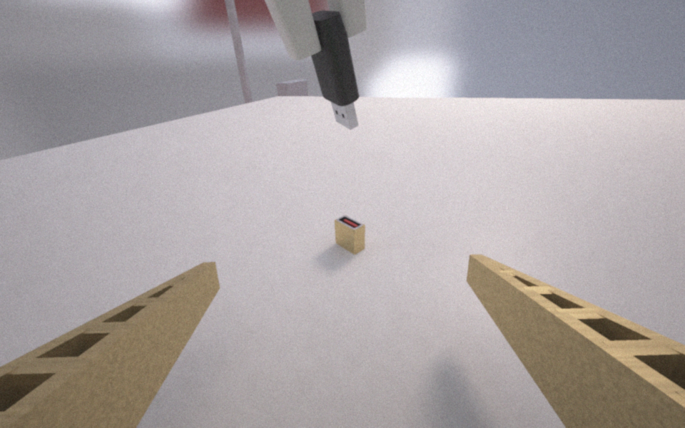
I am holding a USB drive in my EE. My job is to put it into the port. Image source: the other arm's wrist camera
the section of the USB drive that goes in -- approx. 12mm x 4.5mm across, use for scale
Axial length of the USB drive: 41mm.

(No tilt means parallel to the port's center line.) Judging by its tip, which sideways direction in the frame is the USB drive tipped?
Right
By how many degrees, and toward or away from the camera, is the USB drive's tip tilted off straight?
17 degrees, away from the camera.
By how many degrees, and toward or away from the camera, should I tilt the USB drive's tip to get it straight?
17 degrees, toward the camera.
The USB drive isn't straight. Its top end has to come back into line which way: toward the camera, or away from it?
away
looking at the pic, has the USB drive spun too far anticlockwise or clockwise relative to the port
clockwise
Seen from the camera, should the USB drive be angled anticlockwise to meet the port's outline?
Yes
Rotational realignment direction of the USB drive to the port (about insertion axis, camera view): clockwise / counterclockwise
counterclockwise
